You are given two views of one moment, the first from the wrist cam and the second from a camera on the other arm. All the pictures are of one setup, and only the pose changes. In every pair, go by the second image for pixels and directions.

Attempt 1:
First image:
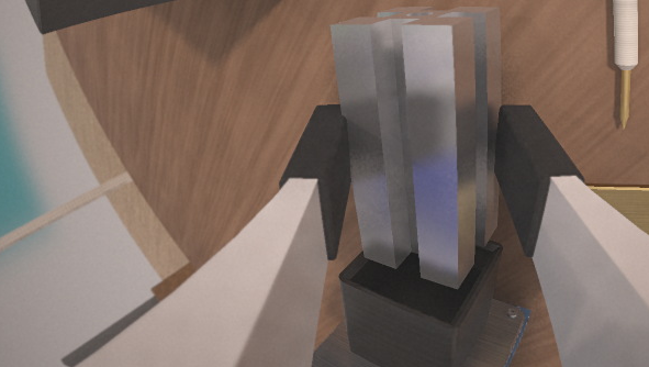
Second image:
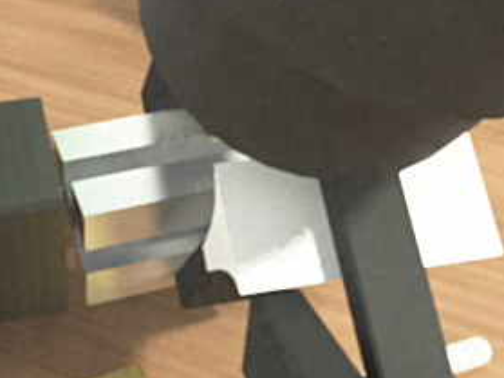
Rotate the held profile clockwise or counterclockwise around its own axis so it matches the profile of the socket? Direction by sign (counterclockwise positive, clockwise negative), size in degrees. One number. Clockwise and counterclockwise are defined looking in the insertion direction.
0.9
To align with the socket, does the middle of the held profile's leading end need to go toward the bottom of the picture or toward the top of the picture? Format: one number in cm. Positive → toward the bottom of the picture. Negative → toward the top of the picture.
-0.4
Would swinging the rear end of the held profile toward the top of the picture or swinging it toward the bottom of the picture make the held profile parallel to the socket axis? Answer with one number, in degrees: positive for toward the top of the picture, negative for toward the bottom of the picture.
-3.9
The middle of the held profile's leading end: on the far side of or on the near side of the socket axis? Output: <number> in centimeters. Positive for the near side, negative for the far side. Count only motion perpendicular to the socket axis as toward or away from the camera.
-0.4
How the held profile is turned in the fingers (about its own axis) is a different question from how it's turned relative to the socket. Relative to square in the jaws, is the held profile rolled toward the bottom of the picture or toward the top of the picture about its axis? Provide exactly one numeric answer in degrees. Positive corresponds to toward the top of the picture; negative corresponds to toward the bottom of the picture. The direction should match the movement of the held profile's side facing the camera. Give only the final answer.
31.2
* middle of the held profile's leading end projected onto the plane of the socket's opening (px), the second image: (55, 220)

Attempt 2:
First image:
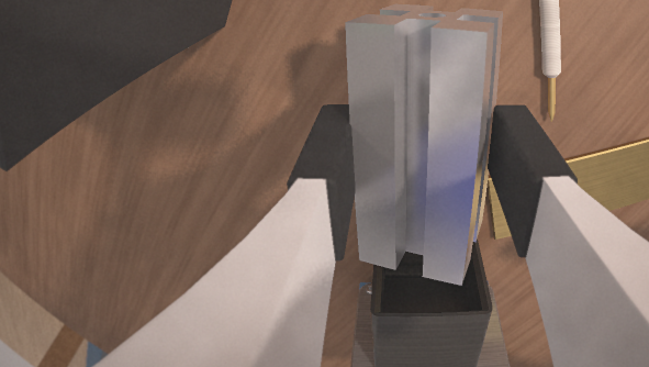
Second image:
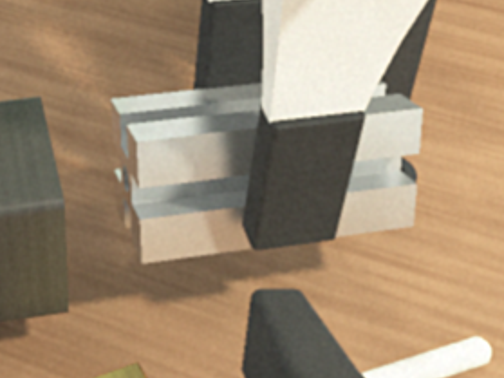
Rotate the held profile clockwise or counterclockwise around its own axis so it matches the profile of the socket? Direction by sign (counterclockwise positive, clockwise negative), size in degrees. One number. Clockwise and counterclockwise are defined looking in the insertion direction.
19.9
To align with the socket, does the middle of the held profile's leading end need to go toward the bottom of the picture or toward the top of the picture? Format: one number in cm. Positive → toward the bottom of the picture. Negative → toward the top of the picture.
0.4
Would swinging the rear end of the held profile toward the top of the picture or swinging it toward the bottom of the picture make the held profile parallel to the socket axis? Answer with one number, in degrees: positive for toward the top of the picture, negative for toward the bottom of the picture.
0.5
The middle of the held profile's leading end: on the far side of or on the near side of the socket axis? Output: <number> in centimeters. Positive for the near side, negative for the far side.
0.0
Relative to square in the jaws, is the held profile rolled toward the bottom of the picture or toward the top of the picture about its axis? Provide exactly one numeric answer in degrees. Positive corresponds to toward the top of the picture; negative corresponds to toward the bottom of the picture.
19.9
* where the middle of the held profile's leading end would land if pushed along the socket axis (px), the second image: (52, 188)

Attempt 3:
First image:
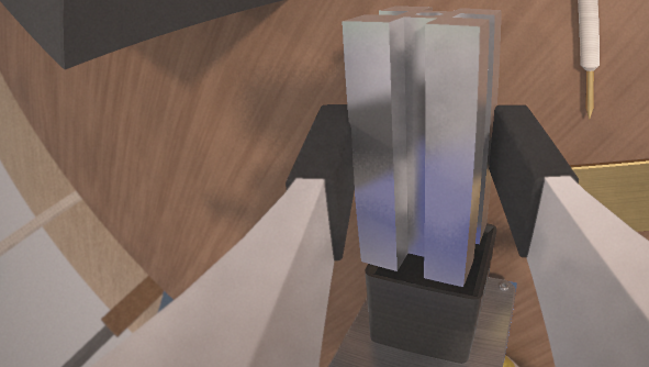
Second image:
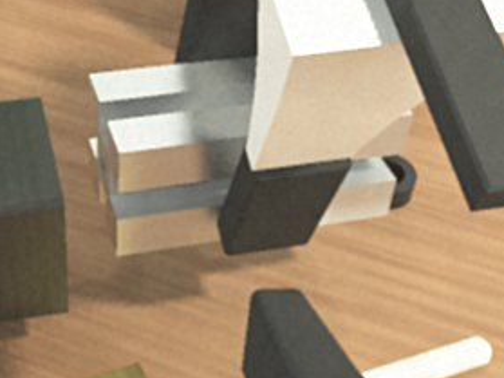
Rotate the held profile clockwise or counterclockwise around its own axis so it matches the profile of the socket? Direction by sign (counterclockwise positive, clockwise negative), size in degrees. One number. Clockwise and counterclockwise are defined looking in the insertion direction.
3.4
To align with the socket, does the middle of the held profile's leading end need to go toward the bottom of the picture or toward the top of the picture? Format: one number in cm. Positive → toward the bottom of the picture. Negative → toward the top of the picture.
0.8
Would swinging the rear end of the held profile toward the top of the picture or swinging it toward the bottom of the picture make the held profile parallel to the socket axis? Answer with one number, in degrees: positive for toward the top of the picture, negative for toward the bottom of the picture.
-0.3
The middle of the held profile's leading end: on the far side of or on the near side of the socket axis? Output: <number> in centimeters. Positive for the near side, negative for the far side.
0.7
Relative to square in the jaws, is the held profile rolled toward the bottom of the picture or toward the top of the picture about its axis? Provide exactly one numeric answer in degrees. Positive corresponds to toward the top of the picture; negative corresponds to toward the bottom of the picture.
21.9
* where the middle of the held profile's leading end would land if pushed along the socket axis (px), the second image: (52, 170)

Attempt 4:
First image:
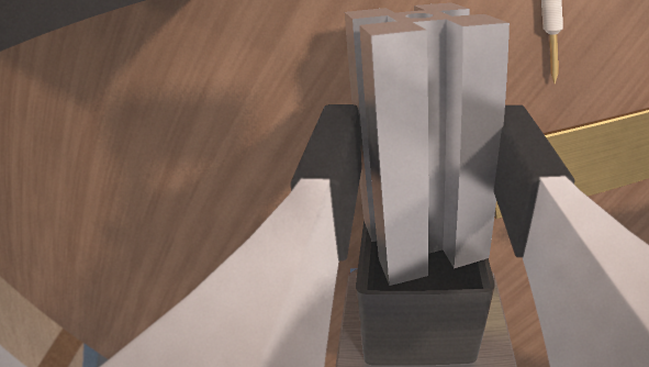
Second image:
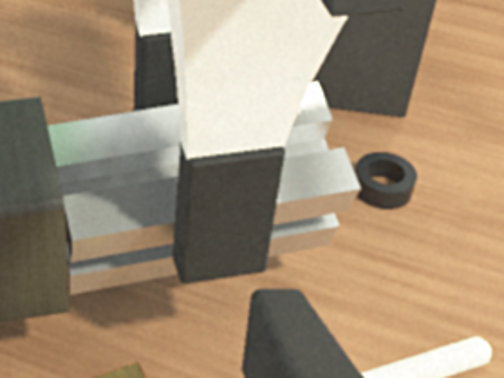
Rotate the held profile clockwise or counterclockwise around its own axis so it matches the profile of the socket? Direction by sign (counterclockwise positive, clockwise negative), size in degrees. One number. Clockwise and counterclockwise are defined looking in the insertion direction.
-17.5
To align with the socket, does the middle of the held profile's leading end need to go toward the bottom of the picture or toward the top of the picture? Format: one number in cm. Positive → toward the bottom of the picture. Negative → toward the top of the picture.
-0.2
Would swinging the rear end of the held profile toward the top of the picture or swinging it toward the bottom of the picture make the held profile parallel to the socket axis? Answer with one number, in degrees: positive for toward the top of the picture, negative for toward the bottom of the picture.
-2.3
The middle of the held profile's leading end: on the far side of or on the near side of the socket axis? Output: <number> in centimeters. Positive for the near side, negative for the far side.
-0.2
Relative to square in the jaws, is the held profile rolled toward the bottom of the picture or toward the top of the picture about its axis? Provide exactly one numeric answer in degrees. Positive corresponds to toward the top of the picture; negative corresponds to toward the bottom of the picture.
-17.5
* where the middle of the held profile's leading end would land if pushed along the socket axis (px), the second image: (54, 212)

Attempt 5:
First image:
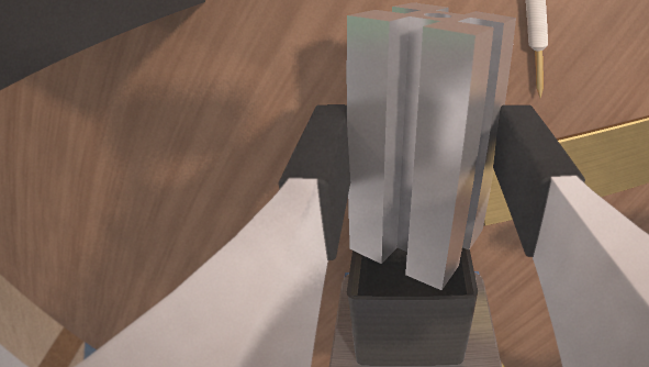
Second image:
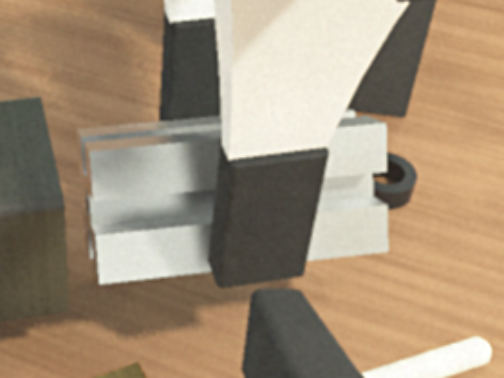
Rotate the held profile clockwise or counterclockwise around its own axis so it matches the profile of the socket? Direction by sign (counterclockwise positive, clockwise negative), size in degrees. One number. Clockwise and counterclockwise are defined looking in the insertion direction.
30.7
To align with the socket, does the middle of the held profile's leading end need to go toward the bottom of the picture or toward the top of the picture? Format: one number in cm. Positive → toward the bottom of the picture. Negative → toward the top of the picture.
-0.1
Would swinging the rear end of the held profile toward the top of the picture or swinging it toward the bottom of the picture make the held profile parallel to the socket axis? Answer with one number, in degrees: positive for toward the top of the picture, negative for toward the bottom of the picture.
1.8
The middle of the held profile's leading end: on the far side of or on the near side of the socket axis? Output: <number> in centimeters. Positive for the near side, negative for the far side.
0.2
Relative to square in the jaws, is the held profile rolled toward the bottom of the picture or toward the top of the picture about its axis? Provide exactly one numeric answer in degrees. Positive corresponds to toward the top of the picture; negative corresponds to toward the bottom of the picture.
30.7
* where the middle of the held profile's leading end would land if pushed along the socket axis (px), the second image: (55, 206)

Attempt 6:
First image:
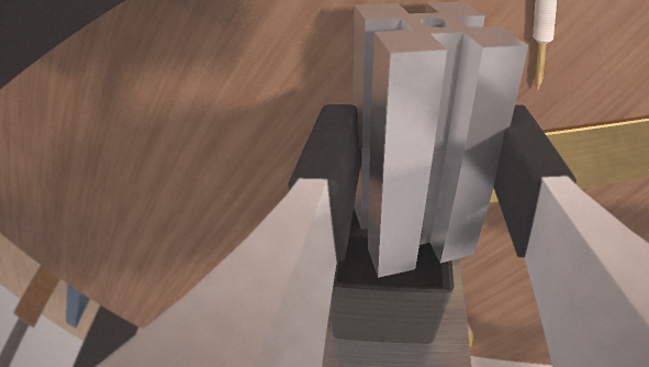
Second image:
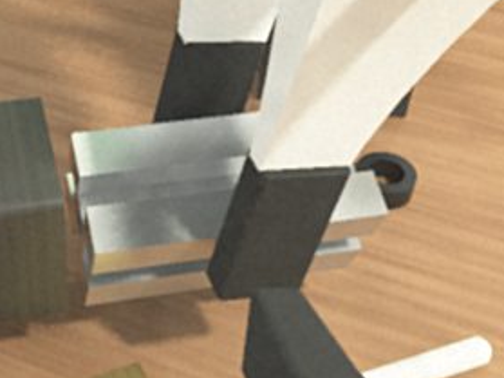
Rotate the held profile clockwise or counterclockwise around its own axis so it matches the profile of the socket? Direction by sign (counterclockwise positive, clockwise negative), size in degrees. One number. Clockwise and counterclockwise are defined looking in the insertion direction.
-18.6
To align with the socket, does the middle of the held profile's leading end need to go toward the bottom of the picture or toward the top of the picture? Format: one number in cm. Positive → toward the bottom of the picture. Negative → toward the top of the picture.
-0.5
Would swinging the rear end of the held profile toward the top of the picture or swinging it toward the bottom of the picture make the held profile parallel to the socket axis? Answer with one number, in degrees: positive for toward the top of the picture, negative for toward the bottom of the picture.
0.4
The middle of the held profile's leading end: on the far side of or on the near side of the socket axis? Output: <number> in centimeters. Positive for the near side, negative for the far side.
0.3
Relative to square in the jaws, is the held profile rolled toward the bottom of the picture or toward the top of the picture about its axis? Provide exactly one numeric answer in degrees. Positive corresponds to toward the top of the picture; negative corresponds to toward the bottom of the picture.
-18.3
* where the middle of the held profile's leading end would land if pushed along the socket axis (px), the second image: (58, 224)
